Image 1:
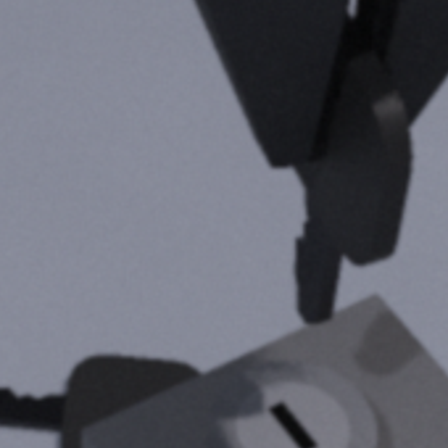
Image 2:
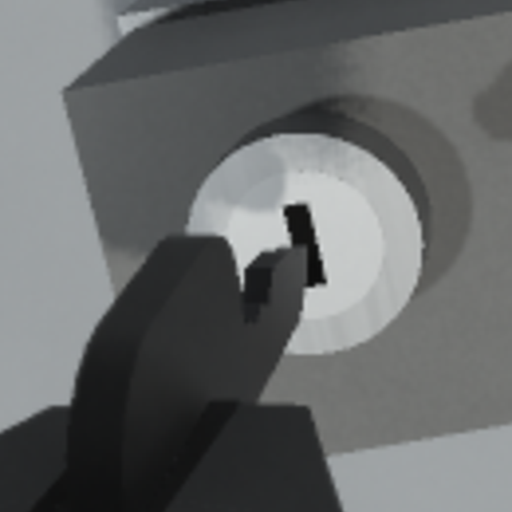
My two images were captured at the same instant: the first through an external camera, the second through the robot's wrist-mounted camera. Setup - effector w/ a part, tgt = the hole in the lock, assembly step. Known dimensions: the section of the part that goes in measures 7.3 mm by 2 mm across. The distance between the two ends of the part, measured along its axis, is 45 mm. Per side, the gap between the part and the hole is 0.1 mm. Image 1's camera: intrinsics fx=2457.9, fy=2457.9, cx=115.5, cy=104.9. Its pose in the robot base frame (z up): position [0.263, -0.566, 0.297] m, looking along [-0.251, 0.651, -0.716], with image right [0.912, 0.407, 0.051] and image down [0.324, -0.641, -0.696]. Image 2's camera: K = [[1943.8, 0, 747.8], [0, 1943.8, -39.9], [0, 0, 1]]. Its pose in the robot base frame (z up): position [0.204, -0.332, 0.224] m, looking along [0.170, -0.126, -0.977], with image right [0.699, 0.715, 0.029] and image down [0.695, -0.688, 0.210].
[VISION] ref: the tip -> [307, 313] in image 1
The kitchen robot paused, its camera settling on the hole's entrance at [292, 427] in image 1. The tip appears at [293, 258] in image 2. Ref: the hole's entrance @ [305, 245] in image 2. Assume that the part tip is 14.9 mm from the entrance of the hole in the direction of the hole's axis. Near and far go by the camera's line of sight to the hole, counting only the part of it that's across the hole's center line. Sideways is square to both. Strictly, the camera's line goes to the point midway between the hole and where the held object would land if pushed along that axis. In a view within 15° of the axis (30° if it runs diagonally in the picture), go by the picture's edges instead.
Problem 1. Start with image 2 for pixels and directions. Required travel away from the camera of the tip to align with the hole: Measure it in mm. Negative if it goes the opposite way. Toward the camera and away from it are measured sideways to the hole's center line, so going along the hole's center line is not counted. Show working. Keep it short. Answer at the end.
Image 2: tip at [293, 258], hole at [305, 245]
Image 1: tip at [307, 313], hole at [292, 427]
Let g be the gap along the axis, d the offset away from image 2's camera, and s the offset to the right in image 2
s ≈ -0.3 mm
In image 2 it looks 1.3 mm out along the axis: 0.39 g + 0.92 d = 1.3
In image 1 it looks 12.9 mm out along the axis: 0.61 g - 0.79 d + 0.04 s = 12.9
Solving: g = 14.8 mm, d = -4.9 mm
So: 4.9
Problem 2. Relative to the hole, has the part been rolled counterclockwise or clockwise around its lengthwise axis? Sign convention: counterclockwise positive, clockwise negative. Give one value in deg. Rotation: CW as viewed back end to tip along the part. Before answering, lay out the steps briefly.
Across its tip, its midline runs from [280, 258] to [307, 258]
Matched to the hole, that would run from [281, 260] to [306, 256]
So it's rolled about 10° clockwise
So: -10
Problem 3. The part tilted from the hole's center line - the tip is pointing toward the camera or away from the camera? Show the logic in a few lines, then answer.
Tip at [293, 258]
20 mm back along its center line: [226, 377]
If it were straight, that would be at [234, 366]
The difference has a component of 13.6 px away from the camera
At about 13.99 px/mm, that's 13.6 / 13.99 = 1.0 mm
Its back end leans asin(1.0 / 20) = 3° that way, so its tip points toward the camera
So: Toward
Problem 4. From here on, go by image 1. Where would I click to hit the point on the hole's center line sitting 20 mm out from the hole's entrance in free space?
[311, 318]
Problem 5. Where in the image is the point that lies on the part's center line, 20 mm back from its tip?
[325, 202]
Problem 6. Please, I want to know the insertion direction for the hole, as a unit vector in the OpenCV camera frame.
[-0.05, 0.70, 0.72]
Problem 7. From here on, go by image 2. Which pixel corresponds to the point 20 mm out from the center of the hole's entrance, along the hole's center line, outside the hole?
[253, 339]
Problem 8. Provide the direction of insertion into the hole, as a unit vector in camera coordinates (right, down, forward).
[-0.03, -0.21, 0.98]
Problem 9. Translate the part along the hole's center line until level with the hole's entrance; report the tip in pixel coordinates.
[329, 195]
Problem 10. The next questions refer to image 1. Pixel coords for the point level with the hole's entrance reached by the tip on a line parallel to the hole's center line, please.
[294, 393]
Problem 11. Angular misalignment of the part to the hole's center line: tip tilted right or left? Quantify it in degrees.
0°
